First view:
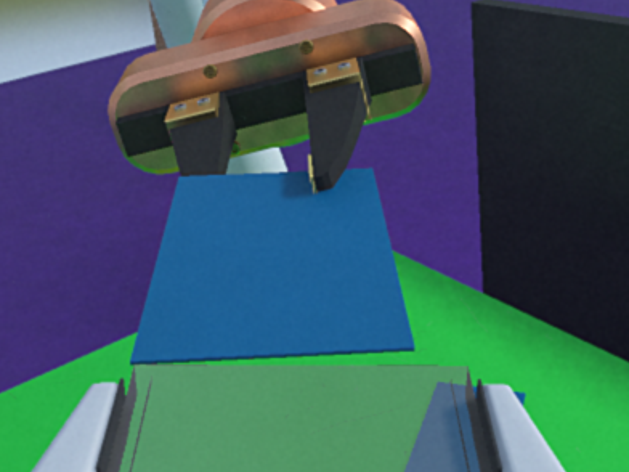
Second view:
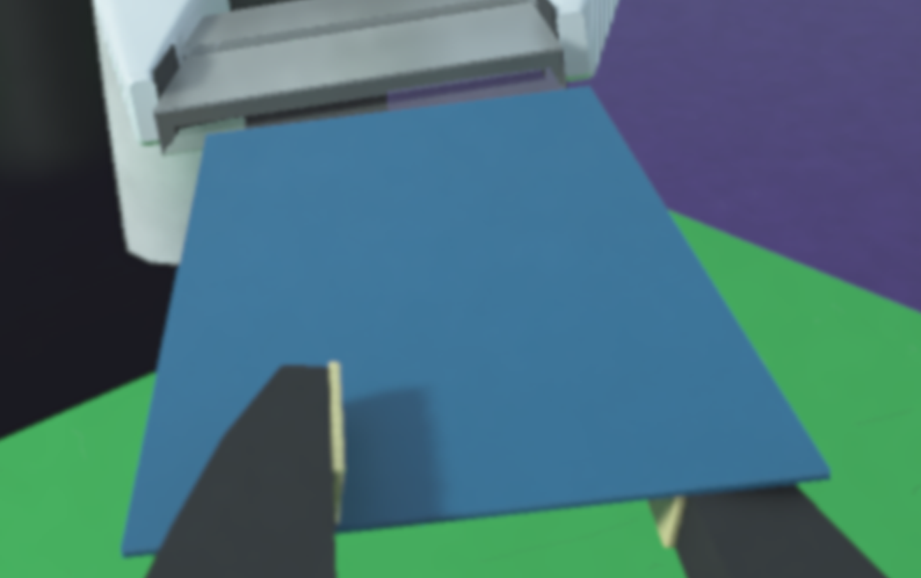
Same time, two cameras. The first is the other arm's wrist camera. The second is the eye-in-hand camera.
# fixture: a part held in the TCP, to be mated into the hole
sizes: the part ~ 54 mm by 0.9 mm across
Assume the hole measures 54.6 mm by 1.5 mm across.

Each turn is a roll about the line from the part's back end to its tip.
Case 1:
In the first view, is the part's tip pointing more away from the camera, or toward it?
toward
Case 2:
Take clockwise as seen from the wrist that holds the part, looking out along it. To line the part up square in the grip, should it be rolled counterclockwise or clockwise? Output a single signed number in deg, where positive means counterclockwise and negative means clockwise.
-12.3
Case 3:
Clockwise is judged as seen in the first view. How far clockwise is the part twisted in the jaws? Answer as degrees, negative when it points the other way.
12.3
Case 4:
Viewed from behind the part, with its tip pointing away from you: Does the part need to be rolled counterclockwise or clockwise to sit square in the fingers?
clockwise
